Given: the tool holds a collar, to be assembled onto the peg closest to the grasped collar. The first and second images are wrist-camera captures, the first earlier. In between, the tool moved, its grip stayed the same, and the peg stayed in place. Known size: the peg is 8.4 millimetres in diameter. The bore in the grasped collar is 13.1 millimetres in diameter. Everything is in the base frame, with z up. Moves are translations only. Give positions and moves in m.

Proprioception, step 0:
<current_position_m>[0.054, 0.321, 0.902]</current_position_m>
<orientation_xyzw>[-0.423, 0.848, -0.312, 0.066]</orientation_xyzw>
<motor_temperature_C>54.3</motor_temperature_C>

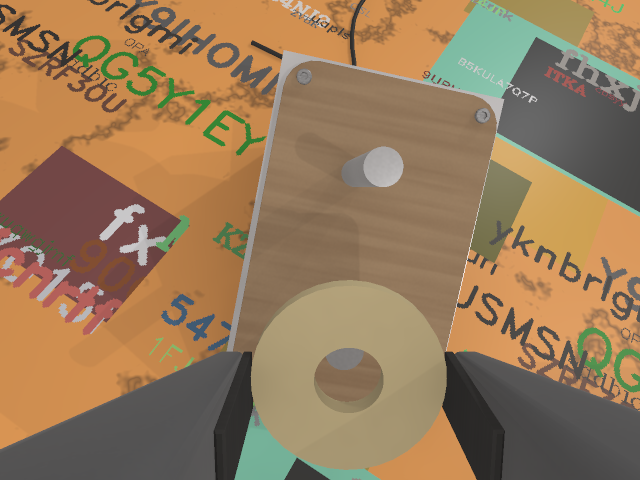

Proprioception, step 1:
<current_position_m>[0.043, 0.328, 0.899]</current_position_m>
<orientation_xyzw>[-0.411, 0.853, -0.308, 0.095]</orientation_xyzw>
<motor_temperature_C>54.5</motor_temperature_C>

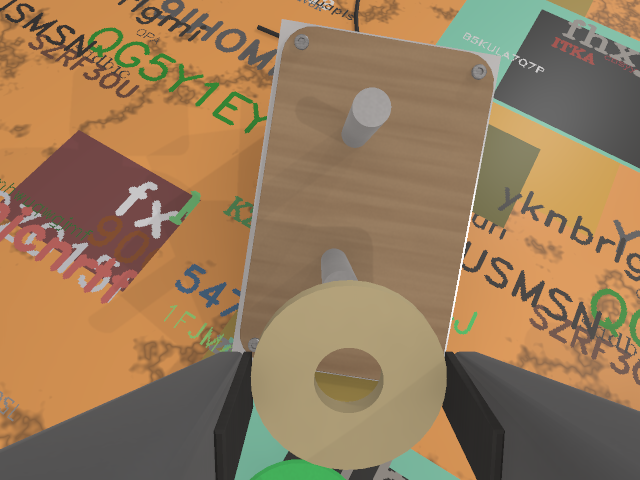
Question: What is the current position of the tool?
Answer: [0.043, 0.328, 0.899]

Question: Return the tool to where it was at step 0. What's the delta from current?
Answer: [0.011, -0.007, 0.003]
